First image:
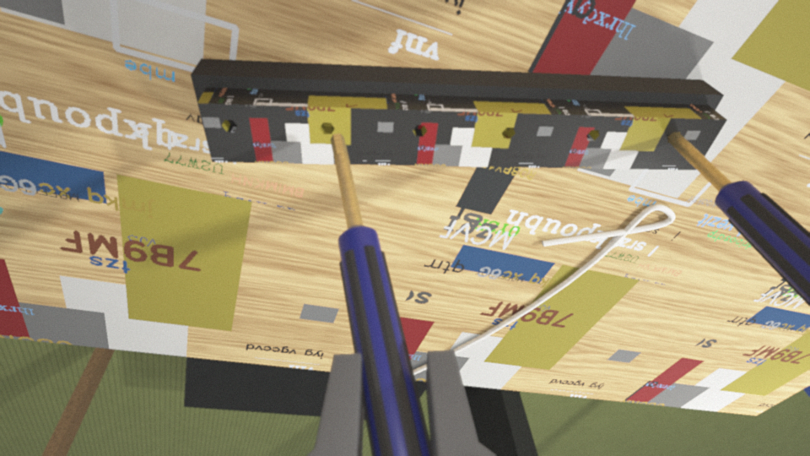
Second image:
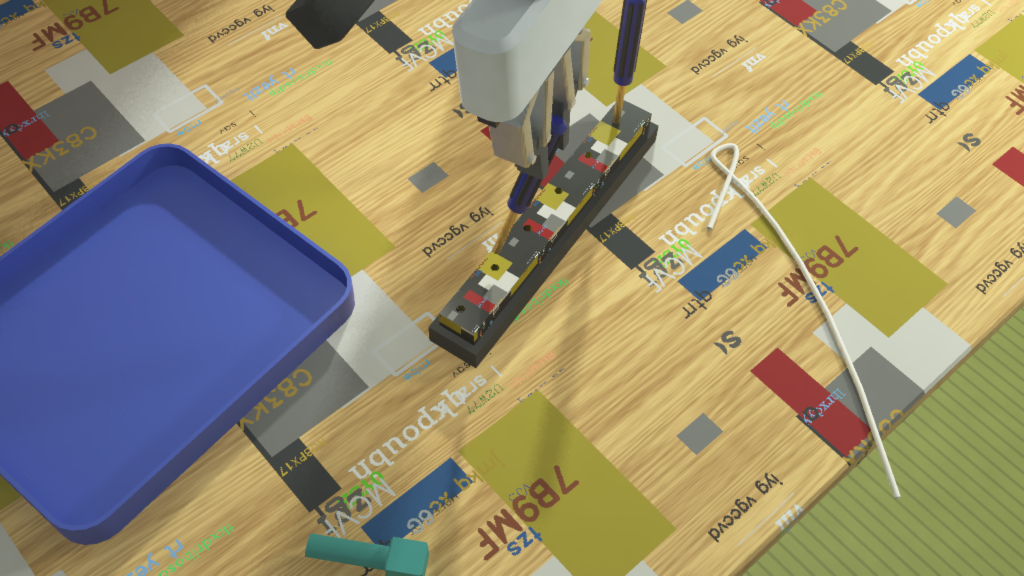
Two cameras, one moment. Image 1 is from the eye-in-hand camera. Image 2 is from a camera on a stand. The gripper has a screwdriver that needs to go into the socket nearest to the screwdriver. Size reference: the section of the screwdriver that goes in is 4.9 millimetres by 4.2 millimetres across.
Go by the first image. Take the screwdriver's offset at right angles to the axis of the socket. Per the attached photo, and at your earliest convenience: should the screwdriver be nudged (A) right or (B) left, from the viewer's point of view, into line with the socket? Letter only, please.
B
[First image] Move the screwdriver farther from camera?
Yes
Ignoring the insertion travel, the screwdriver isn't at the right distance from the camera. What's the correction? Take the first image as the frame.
Move it farther from the camera.
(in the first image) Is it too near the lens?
Yes
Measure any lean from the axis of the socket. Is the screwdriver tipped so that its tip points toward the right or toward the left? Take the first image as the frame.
Its tip points toward the left.
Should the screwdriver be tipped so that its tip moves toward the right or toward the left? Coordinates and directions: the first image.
Its tip should move toward the right.
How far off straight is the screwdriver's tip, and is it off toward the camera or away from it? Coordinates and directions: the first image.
11°, toward the camera
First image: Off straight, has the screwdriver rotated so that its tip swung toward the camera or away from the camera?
Toward the camera
